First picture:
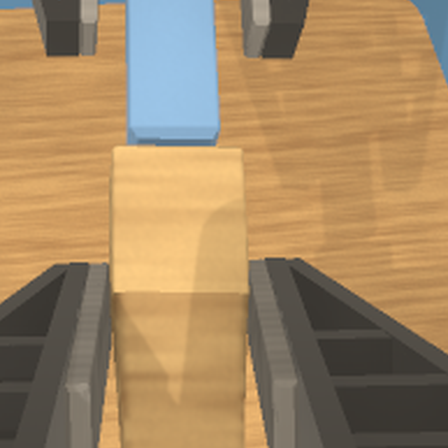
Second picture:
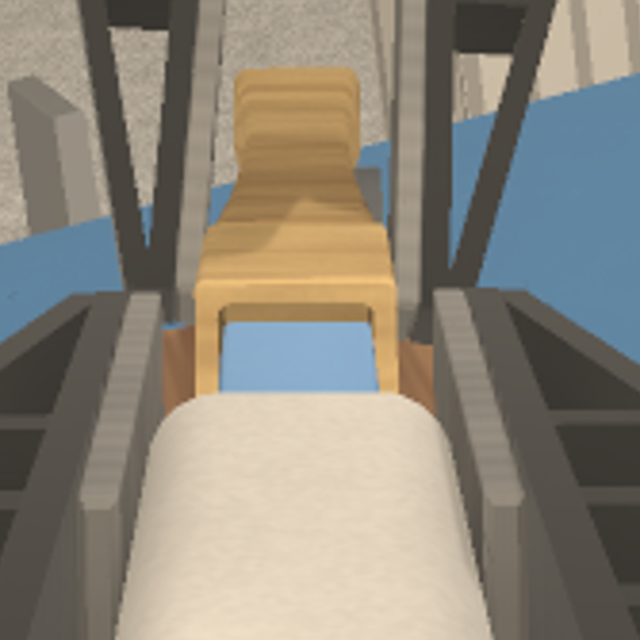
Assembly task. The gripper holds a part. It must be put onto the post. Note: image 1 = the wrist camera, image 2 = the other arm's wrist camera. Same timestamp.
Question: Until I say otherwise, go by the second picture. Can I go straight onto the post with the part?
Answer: Yes. It's lined up and straight, so guide it straight on.
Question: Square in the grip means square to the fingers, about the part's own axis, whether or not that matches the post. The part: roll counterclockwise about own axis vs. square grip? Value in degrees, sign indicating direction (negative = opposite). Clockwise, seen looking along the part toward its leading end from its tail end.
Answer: -5
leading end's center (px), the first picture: (174, 163)
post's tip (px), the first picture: (173, 146)
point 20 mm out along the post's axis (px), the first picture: (178, 316)
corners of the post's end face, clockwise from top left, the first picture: (135, 137), (214, 138), (209, 154), (133, 154)
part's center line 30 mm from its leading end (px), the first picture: (181, 431)
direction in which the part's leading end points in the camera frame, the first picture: [0.00, -0.86, 0.51]
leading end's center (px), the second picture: (296, 353)
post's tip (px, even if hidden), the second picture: (297, 363)
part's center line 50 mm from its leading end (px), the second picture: (296, 197)
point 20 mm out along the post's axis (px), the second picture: (296, 288)
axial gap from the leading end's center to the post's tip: 2.1 mm
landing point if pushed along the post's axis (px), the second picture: (296, 362)
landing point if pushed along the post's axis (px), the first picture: (174, 146)
